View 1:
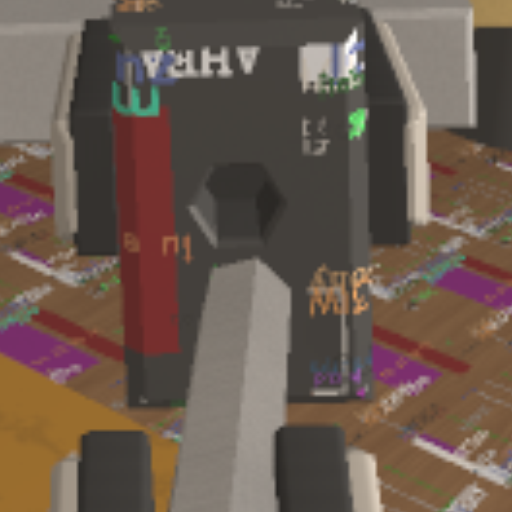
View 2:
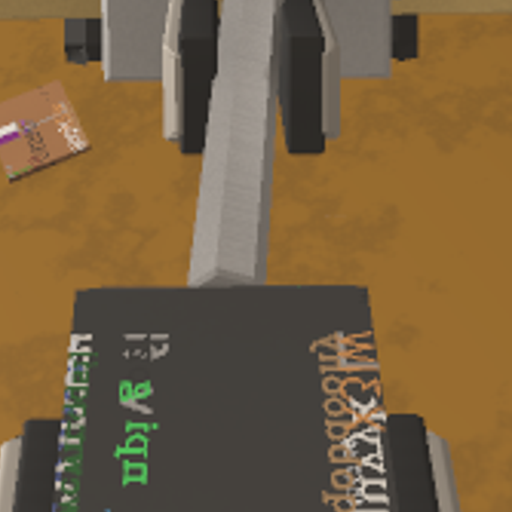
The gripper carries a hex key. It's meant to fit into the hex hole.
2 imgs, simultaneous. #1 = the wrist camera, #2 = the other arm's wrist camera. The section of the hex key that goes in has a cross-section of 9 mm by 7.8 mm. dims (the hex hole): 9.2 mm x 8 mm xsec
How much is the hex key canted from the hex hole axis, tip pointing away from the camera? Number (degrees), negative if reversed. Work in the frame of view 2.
3

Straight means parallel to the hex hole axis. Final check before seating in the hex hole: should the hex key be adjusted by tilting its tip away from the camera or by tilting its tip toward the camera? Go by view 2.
It should be adjusted by tilting its tip 3° toward the camera.

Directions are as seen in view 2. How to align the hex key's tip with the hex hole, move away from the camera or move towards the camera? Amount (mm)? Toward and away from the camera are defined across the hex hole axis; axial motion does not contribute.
towards, 2.6 mm

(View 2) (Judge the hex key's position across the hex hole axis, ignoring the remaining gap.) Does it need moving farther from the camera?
No.

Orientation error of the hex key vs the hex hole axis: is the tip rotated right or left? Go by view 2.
left

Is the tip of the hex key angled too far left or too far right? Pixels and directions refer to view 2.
Too far left

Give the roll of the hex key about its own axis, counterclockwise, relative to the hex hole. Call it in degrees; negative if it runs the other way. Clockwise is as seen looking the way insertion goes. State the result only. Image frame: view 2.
15
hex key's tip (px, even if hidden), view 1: (246, 298)
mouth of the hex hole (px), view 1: (237, 205)
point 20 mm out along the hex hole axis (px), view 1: (246, 295)
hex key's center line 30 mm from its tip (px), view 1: (227, 464)
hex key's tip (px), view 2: (225, 297)
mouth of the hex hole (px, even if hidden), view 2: (229, 404)
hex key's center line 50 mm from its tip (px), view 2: (252, 9)
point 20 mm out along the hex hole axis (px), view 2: (225, 250)
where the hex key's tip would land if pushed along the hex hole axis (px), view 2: (228, 420)
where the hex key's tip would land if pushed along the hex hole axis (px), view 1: (239, 228)
